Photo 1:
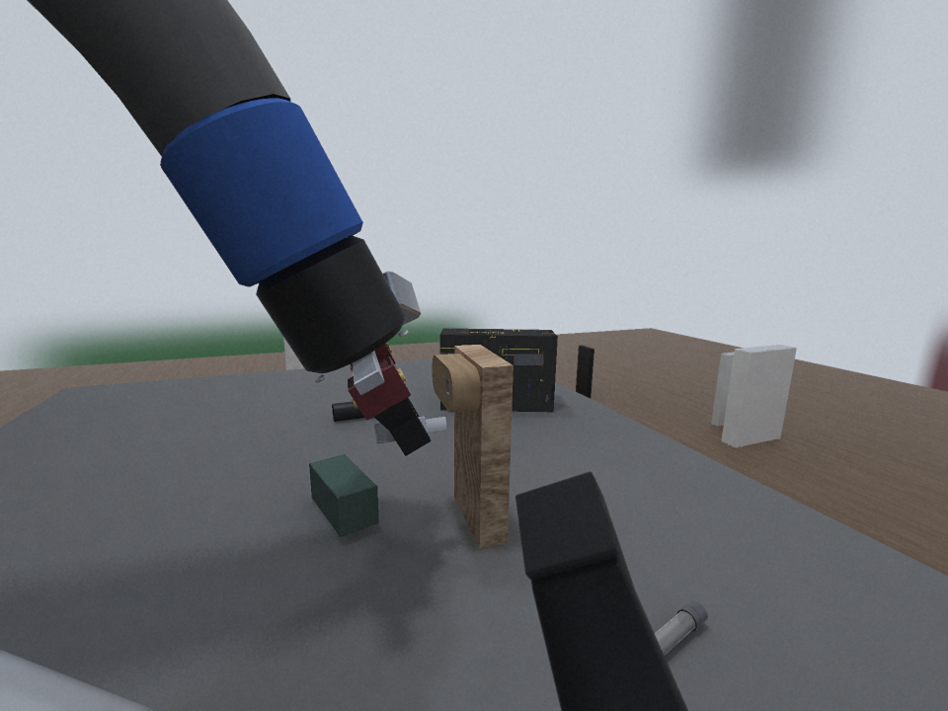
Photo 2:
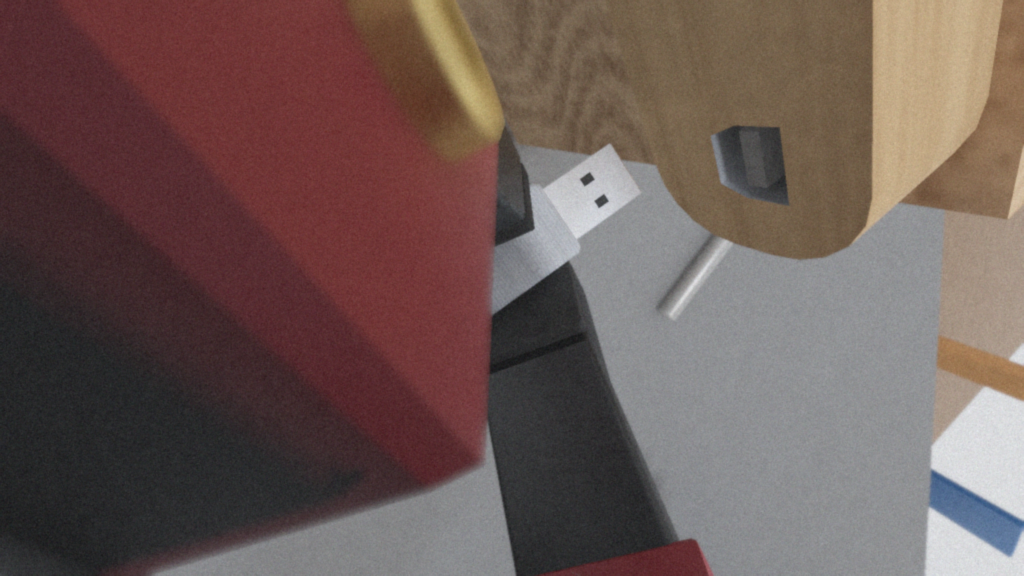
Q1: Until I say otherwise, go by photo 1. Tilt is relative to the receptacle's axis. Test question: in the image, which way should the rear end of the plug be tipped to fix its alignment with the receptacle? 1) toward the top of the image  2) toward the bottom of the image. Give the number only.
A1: 1
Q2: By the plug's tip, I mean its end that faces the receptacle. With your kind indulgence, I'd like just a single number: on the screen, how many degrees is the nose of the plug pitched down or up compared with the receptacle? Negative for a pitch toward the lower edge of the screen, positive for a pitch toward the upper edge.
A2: +3°
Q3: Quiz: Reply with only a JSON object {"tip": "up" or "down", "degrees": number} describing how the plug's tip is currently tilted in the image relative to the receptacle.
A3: {"tip": "up", "degrees": 3}
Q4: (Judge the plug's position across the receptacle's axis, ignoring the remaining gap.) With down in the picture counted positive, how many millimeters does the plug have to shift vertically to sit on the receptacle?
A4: -20.3 mm
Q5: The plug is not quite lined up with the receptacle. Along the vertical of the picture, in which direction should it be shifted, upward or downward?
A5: Upward
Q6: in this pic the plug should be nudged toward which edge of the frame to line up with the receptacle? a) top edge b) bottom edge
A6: a
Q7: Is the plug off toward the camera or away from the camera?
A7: away from the camera
